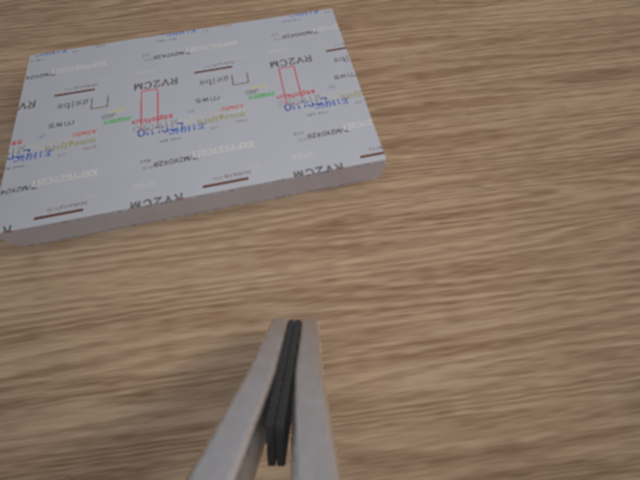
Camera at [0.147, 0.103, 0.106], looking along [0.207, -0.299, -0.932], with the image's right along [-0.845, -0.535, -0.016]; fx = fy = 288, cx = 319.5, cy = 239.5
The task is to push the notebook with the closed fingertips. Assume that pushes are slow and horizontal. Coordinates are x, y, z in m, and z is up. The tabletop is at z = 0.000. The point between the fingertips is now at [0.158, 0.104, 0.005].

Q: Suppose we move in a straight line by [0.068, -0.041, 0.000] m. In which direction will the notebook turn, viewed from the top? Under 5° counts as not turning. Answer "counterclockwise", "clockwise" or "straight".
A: straight
